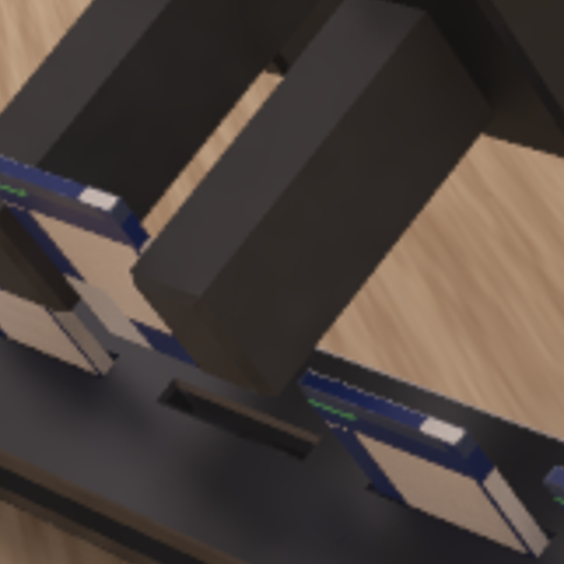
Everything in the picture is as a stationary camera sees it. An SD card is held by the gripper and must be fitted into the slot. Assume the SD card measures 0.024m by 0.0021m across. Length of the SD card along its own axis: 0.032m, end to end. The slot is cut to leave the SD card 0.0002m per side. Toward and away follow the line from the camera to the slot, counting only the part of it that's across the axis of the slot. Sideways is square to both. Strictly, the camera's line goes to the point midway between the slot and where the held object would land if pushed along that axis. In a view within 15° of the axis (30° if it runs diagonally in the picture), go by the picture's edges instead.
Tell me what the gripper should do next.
It's lined up and straight, so guide it straight in.
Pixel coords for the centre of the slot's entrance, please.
[236, 419]
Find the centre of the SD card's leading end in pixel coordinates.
[184, 353]
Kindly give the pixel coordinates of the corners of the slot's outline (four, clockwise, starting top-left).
[174, 383], [313, 440], [301, 456], [162, 398]
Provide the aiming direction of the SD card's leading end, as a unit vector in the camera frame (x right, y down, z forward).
[0.56, 0.60, 0.57]
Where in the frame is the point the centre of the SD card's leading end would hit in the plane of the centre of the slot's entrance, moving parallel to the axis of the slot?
[236, 419]
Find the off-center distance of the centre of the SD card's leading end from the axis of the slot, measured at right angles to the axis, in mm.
0.0 mm
